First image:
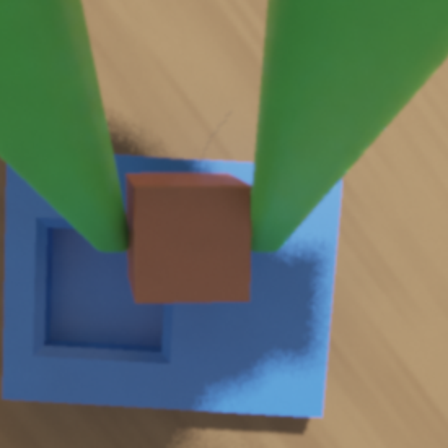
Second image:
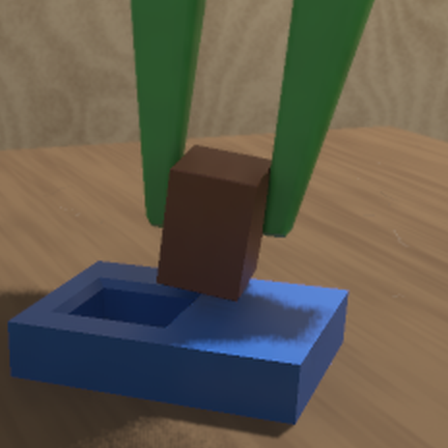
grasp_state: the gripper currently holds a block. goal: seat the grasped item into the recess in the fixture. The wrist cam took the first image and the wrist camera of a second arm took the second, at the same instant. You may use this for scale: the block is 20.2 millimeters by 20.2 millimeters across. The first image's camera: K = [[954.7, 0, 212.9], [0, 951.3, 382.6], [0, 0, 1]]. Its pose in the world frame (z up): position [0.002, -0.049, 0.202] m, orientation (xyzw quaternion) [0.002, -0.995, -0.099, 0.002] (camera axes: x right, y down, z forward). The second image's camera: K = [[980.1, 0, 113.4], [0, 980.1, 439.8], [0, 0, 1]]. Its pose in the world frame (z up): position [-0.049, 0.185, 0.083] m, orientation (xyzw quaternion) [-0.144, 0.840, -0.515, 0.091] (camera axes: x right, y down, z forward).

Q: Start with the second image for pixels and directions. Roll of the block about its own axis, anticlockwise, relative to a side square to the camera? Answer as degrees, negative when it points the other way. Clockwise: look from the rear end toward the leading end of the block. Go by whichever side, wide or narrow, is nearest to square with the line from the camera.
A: -11
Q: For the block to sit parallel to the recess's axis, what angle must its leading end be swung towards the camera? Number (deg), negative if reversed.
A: +7
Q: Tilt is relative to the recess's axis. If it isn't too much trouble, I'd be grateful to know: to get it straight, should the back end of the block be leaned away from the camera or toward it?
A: Away
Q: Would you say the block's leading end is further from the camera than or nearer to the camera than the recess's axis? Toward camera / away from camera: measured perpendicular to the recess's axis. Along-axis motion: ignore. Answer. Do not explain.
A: further
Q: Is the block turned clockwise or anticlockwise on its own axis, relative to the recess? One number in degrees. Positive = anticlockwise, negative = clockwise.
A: +3
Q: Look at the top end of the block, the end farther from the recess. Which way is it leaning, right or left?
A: Right
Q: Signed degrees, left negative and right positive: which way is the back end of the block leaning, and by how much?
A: +6°
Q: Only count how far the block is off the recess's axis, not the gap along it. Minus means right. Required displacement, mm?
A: 18.5 mm
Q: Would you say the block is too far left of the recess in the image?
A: No
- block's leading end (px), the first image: (177, 224)
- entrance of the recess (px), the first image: (104, 291)
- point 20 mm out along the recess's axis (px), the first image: (92, 302)
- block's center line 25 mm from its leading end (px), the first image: (191, 242)
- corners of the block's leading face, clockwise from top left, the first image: (125, 173), (228, 172), (226, 273), (127, 275)
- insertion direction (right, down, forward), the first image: [0.00, -0.20, 0.98]
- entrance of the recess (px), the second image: (130, 300)
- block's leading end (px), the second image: (207, 277)
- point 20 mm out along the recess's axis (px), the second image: (130, 218)
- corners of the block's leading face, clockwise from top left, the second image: (179, 253), (256, 270), (237, 302), (155, 283)
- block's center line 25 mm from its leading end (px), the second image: (222, 178)
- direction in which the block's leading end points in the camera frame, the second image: [-0.09, 0.82, 0.56]
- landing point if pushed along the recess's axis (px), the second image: (206, 290)
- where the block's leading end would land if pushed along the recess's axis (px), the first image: (177, 223)
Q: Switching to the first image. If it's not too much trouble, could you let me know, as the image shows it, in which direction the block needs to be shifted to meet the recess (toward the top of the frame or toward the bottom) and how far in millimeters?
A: Toward the bottom of the frame, 13.8 mm
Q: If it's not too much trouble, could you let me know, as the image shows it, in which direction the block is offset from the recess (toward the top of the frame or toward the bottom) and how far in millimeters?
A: Toward the top of the frame, 13.8 mm
